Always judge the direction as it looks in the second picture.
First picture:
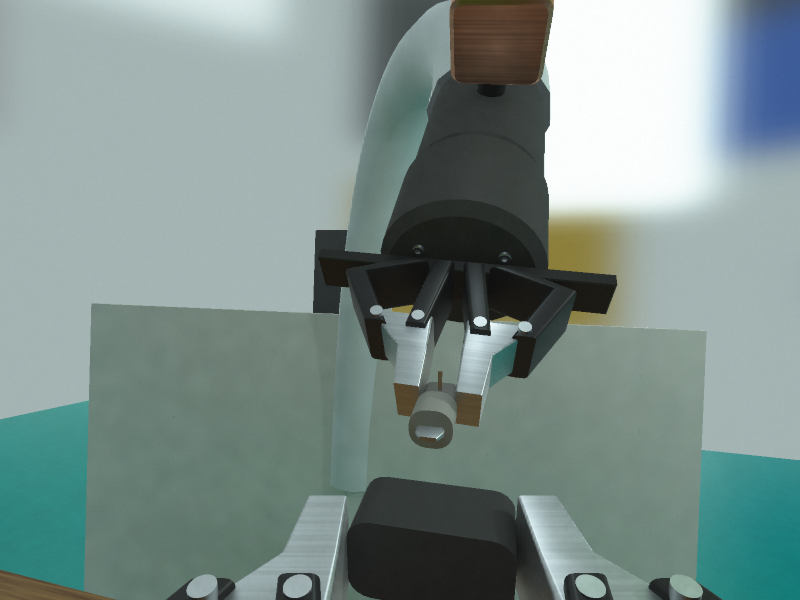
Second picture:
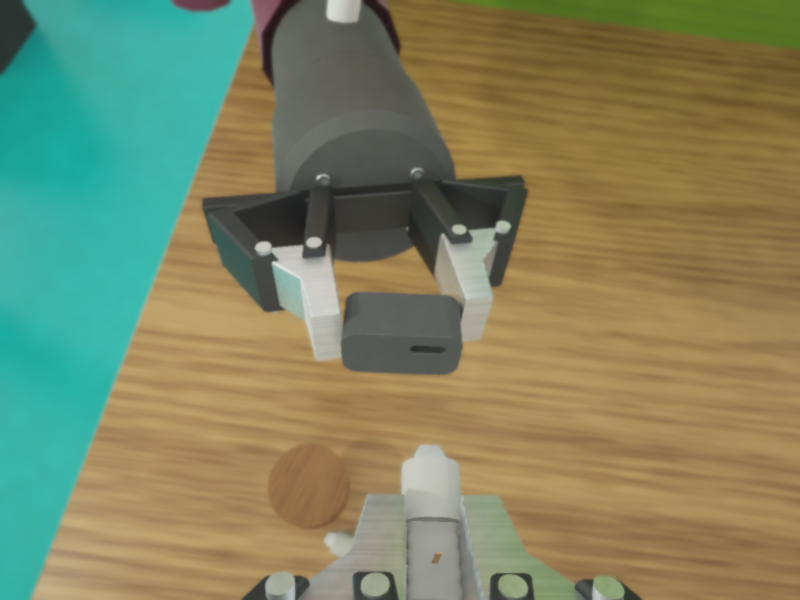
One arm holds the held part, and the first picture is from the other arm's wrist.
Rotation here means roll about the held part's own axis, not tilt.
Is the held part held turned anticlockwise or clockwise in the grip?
Clockwise
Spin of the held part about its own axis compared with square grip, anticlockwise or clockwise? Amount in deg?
3° clockwise
